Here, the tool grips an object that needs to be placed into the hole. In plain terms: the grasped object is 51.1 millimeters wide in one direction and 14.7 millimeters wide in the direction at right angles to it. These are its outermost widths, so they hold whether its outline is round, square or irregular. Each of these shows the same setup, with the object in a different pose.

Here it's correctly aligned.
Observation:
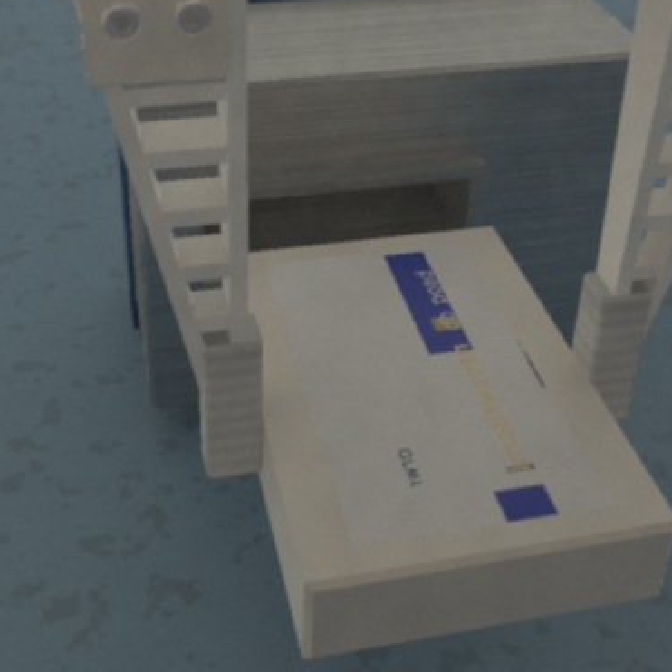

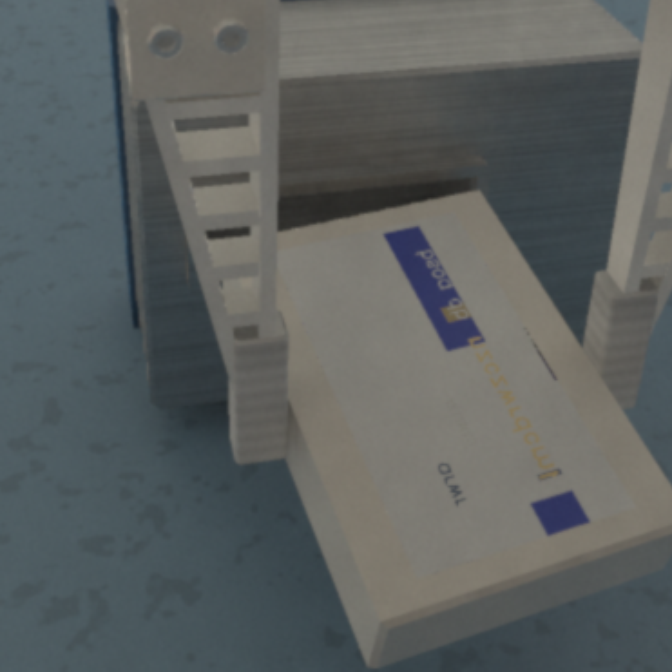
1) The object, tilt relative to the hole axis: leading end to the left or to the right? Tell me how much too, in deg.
left, 3°
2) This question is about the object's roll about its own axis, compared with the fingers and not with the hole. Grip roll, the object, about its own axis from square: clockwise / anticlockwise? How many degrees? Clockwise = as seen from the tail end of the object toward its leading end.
clockwise, 1°

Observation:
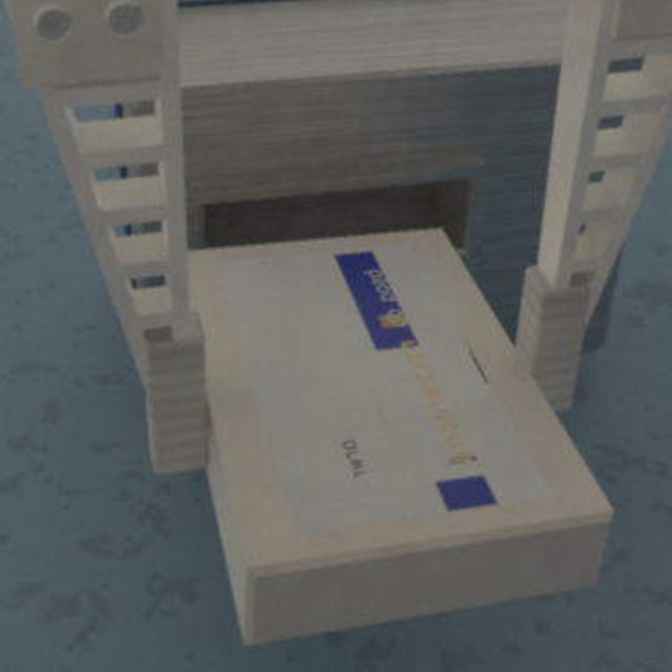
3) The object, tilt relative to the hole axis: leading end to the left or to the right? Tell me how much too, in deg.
left, 1°
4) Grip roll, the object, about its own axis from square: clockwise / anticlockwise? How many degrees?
clockwise, 2°

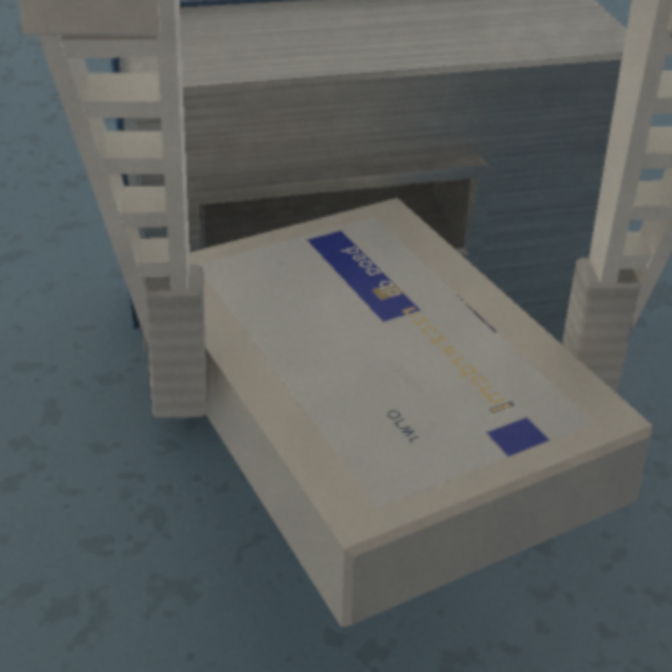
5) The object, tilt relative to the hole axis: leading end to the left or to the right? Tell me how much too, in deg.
left, 15°
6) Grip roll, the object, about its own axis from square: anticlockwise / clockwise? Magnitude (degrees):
anticlockwise, 1°

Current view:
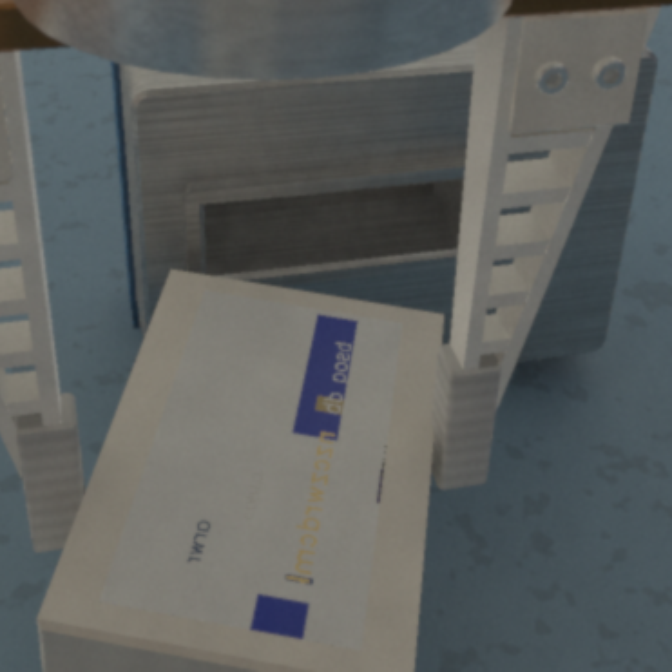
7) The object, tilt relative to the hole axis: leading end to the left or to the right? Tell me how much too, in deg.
right, 21°
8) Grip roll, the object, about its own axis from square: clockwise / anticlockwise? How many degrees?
clockwise, 2°

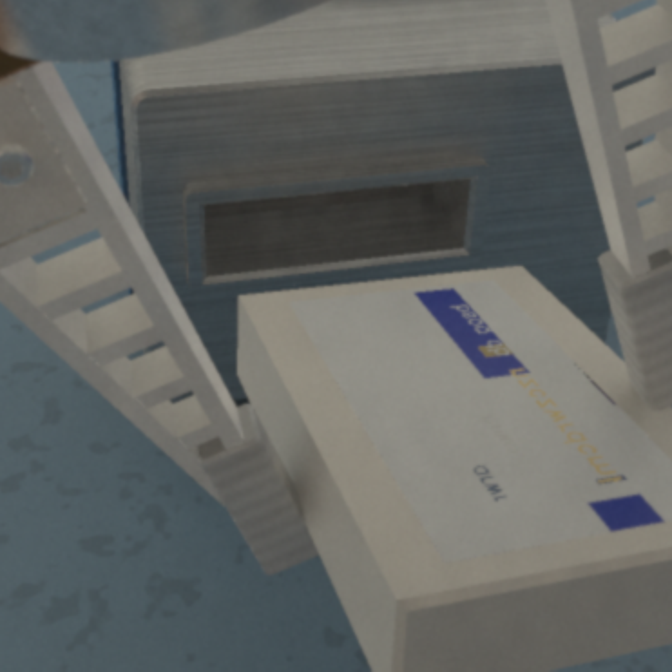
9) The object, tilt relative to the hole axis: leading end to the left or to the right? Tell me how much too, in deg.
left, 8°
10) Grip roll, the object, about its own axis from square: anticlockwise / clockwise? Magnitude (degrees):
clockwise, 24°

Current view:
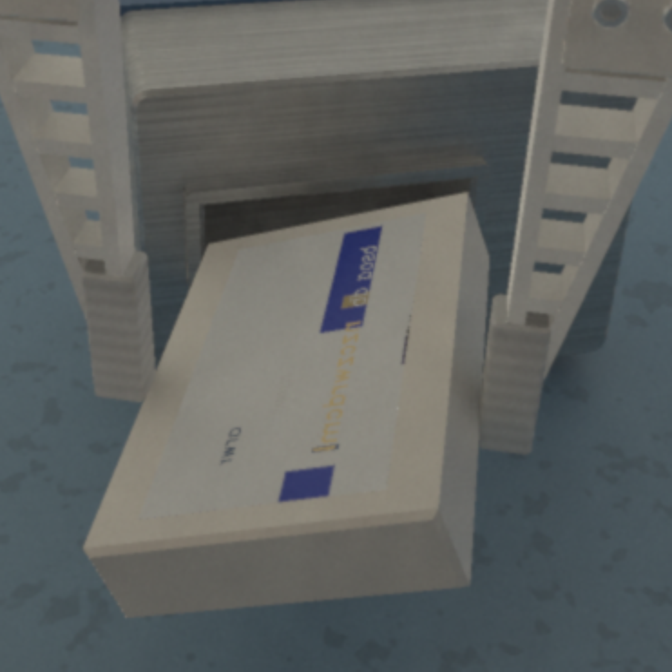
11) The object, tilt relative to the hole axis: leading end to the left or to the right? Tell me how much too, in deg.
right, 21°
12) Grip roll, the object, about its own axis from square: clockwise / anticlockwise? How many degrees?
anticlockwise, 21°

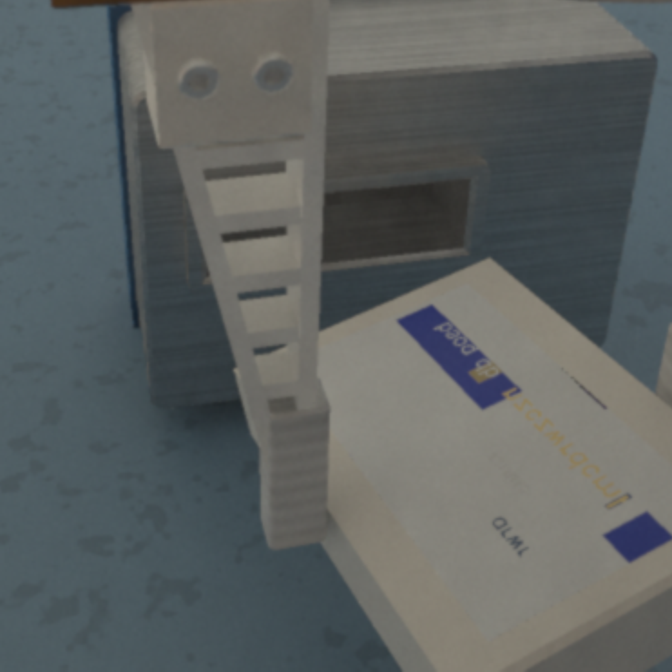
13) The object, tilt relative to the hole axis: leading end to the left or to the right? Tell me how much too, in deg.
left, 13°
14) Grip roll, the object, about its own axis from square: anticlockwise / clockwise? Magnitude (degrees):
anticlockwise, 11°
